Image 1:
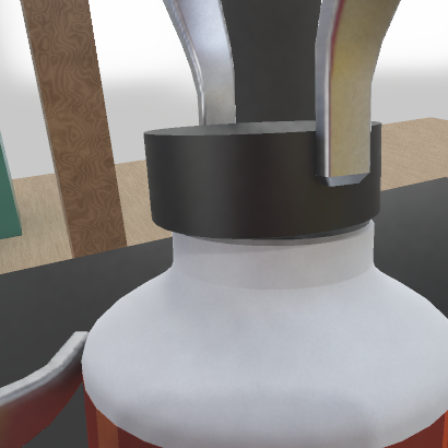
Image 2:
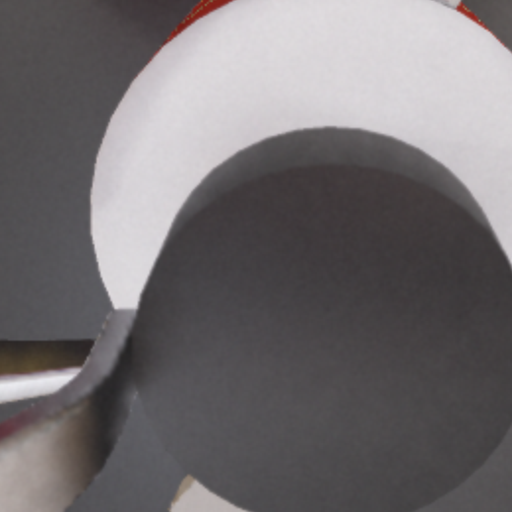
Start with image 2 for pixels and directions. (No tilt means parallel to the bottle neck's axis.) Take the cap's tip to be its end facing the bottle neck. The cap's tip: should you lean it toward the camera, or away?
toward
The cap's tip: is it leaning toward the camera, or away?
away
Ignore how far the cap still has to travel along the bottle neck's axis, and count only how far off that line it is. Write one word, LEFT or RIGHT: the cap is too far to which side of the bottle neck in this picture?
LEFT
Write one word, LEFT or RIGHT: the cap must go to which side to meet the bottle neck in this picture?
RIGHT
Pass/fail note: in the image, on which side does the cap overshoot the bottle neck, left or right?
Left
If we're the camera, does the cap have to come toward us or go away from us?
away from us
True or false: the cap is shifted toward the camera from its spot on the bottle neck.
True
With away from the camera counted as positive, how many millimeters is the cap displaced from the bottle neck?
-3 mm
